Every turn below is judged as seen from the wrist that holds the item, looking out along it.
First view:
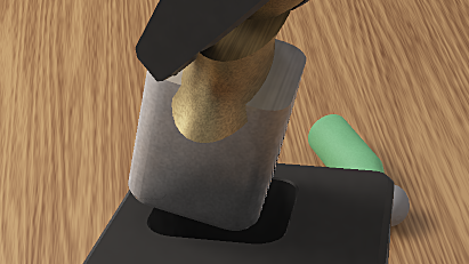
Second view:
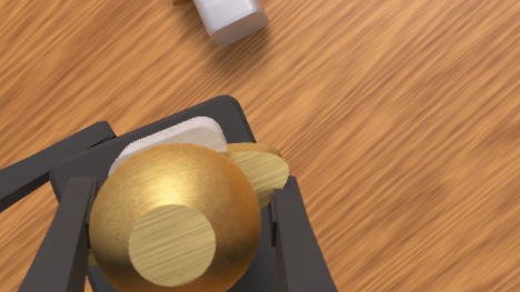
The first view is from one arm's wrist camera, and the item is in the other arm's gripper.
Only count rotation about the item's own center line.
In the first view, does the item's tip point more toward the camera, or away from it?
Away

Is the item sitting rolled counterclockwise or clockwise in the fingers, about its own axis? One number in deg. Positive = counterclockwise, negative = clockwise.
21
